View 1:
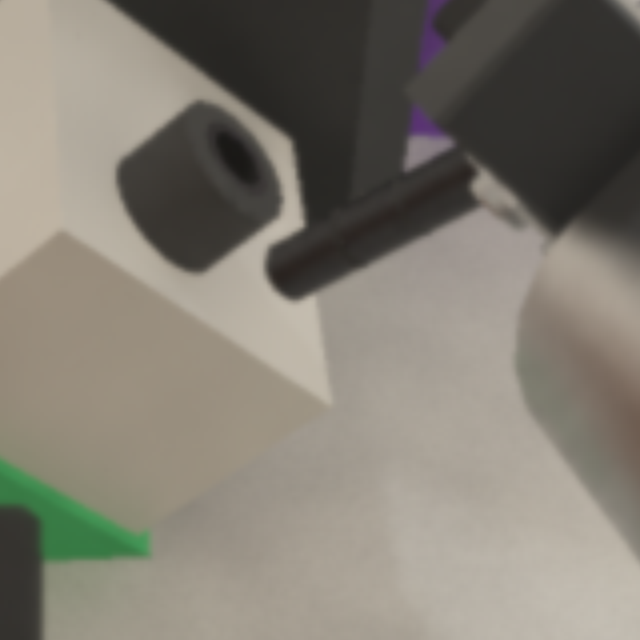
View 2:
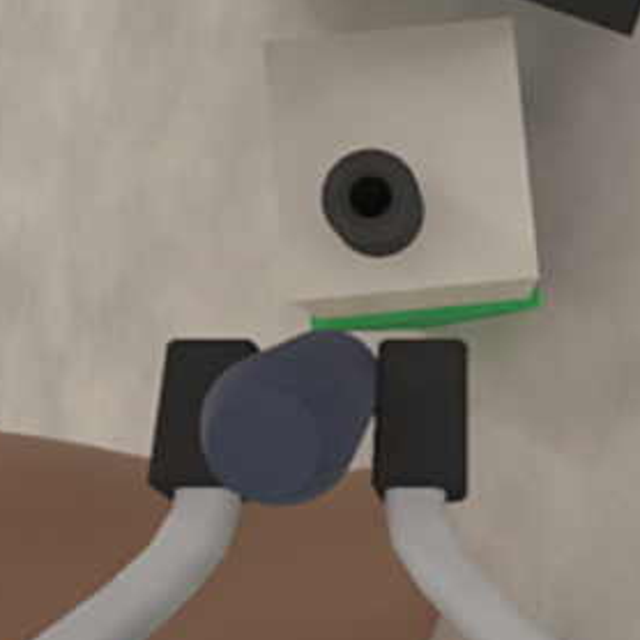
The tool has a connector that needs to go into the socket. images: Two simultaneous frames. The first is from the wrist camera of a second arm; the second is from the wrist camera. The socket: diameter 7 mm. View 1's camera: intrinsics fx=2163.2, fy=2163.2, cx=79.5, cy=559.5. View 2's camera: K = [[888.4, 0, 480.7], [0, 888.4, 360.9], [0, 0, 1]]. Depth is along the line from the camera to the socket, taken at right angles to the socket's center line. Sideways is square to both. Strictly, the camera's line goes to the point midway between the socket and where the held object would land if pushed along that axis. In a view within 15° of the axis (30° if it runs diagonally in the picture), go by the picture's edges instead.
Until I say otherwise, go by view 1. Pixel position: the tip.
(278, 276)
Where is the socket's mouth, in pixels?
(237, 159)
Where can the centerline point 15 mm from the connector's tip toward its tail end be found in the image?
(398, 213)
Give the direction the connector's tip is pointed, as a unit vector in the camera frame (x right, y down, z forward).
[-0.72, 0.33, 0.62]
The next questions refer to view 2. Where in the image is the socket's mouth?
(370, 197)
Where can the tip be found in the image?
(351, 359)
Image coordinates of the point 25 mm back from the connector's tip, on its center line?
(332, 378)
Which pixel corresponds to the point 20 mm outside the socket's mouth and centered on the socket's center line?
(352, 163)
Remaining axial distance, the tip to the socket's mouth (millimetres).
6.5 mm
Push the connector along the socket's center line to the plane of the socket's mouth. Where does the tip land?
(357, 360)
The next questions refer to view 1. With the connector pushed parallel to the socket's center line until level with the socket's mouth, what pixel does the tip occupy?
(230, 311)
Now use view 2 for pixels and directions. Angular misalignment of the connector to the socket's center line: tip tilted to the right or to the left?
left
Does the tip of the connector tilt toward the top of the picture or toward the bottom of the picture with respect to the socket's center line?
up
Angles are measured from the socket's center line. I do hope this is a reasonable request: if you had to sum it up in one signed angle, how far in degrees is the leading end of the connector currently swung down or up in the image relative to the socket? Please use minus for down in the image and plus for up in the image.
+8.1°
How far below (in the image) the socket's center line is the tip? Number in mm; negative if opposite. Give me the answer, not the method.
26.2
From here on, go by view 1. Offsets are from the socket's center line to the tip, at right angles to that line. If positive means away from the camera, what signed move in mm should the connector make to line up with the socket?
+23.1 mm
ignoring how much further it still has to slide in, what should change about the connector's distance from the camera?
make it farther
